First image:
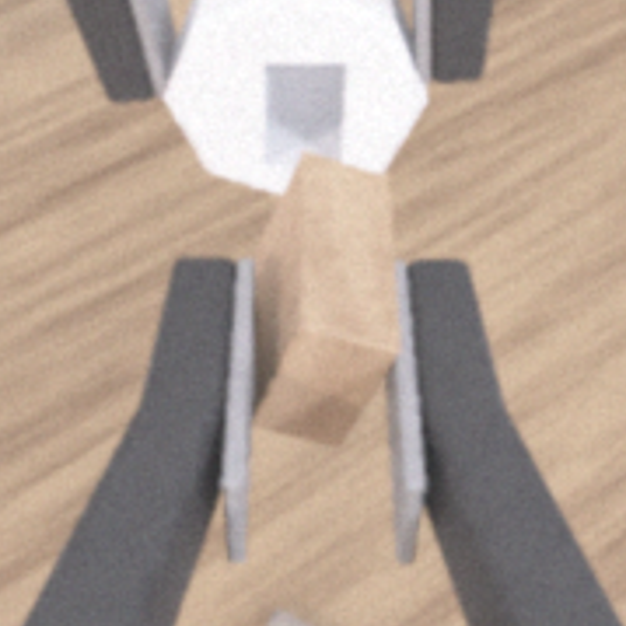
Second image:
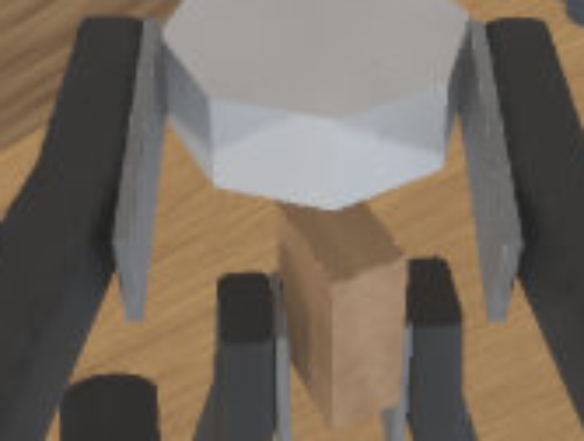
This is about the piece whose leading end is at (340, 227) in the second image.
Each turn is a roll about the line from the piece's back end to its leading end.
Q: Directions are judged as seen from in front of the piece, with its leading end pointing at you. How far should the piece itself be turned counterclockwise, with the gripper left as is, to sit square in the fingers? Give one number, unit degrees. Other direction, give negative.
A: -19.7
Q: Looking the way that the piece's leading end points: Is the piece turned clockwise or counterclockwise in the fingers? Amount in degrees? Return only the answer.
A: Clockwise, 19.7°
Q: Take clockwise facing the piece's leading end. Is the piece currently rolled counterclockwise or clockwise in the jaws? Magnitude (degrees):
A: Counterclockwise, 19.7°
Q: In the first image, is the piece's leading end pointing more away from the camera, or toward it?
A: Away
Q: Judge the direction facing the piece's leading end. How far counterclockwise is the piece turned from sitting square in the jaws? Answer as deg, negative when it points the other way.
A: 19.7
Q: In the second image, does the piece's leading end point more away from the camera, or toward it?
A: Toward
